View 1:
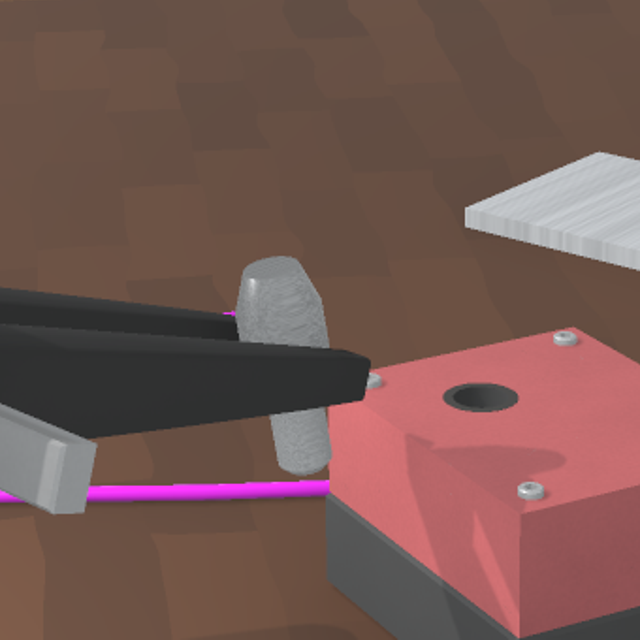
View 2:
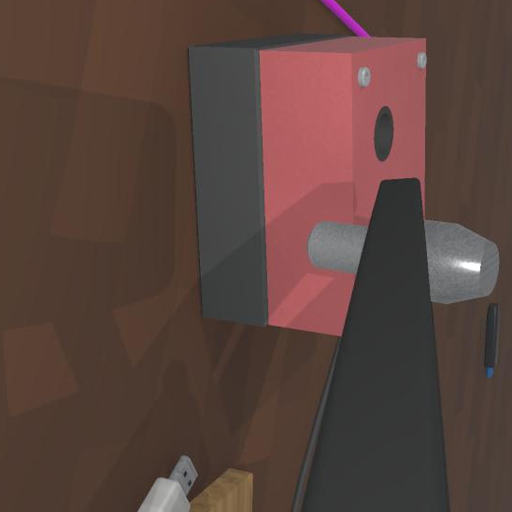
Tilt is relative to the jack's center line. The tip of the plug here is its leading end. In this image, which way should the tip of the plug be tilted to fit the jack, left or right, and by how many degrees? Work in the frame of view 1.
Left, 8 degrees
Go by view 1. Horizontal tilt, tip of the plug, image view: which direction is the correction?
Left
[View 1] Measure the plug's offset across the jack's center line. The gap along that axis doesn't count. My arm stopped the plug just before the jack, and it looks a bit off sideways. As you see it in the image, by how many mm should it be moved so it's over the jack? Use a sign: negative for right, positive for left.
-29.6 mm
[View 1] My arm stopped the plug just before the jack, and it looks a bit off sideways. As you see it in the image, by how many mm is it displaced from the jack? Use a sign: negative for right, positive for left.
+29.6 mm
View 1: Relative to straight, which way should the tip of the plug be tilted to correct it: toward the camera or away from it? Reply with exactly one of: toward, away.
toward
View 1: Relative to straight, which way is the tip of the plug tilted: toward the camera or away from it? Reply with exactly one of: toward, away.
away
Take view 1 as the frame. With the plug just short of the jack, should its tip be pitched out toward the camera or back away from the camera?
Out toward the camera
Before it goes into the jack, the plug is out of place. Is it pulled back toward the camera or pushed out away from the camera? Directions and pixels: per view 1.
Pulled back
